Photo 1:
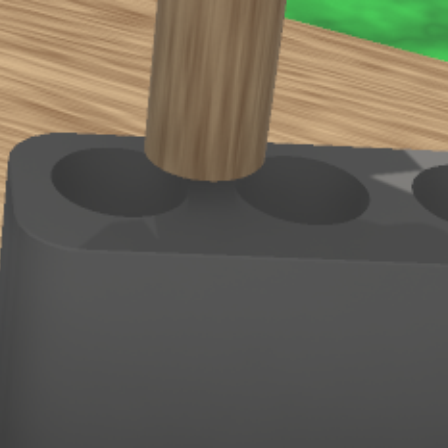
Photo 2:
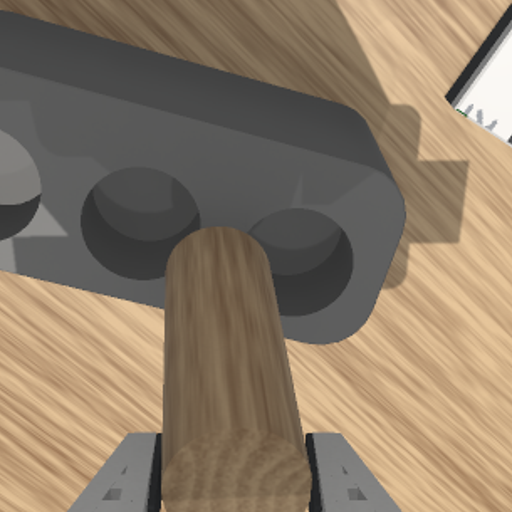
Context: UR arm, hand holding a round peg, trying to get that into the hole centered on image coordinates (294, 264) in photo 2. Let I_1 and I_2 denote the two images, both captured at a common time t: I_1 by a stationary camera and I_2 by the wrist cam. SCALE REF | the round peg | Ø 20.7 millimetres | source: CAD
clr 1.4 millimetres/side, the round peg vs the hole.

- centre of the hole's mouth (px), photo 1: (120, 181)
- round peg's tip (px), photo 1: (204, 151)
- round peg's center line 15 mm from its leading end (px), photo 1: (213, 70)
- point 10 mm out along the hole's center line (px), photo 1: (127, 128)
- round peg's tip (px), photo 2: (218, 275)
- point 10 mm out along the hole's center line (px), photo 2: (298, 285)
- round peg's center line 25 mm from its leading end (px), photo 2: (223, 336)
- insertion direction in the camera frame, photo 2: [-0.01, -0.50, 0.87]
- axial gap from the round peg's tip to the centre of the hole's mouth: 3.8 mm
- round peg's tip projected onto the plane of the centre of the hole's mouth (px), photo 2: (218, 267)
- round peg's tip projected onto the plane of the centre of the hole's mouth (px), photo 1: (201, 171)
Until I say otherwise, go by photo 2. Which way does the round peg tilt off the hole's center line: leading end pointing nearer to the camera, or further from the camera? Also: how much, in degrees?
1° nearer
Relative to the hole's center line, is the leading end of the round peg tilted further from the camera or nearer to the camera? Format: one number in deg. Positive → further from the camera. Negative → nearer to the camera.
-1
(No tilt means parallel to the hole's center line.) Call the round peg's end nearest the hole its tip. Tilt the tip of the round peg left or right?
Right
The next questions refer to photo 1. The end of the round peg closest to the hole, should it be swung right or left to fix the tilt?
It should be swung left.
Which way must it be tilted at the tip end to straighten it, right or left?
left
